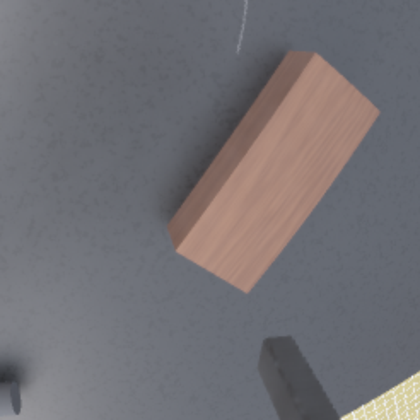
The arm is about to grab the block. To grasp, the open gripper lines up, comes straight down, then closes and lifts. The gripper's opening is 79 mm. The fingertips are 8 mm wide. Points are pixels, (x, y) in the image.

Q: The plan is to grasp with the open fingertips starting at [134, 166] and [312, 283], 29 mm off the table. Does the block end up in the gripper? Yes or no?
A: No
